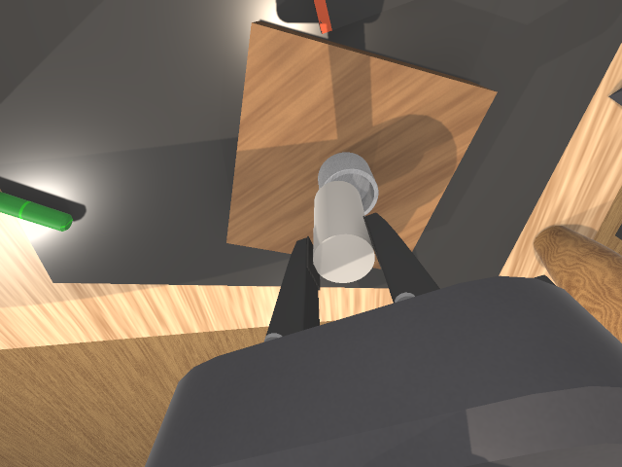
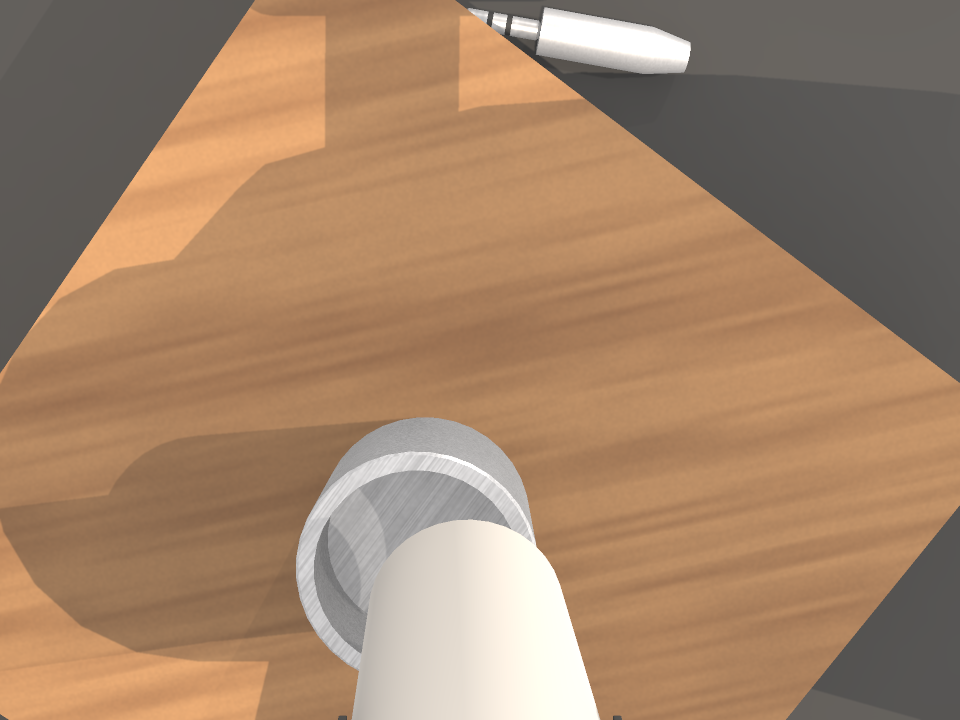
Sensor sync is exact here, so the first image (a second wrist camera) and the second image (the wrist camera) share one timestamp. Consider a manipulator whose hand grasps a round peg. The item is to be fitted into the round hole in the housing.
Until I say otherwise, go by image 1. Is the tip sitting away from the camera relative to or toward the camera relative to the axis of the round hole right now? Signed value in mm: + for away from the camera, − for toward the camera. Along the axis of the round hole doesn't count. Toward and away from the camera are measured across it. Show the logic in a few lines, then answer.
Image 1: tip at x=337, y=202, round hole at x=349, y=196
Image 2: tip at x=466, y=613, round hole at x=417, y=571
Let g be the gap along the axis, d the offset away from image 1's camera, and s the offset to the right in image 1
s ≈ -7.2 mm
In image 1 it looks 1.2 mm out along the axis: 0.49 g + 0.87 d + 0.03 s = 1.2
In image 2 it looks 4.4 mm out along the axis: 0.33 g - 0.95 d + 0.03 s = 4.4
Solving: g = 7.1 mm, d = -2.4 mm
=> -2.4
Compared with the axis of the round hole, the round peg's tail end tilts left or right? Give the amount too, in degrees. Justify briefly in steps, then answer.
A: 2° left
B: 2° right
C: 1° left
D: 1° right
Tip at x=337, y=202
50 mm back along its center line: x=343, y=257
If it were straight, that would be at x=349, y=259
The difference has a component of 5.0 px left
At about 2.36 px/mm, that's 5.0 / 2.36 = 2.1 mm
Its tail end leans asin(2.1 / 50) = 2° that way, so its tip points right
=> A
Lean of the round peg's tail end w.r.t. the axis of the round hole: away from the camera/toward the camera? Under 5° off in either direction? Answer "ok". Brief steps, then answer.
If it were straight, the round peg would be seen about 30° from end-on
It's seen about 28° from end-on
Its tail end leans 30 - 28 = 2° toward the camera, so its tip points away from the camera
=> ok
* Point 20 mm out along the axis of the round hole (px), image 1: x=354, y=214
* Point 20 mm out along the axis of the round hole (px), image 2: x=408, y=626
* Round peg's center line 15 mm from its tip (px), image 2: x=470, y=665
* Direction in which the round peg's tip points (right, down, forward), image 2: [-0.04, -0.18, 0.98]
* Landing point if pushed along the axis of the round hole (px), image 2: x=466, y=594
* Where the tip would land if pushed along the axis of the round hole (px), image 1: x=336, y=196
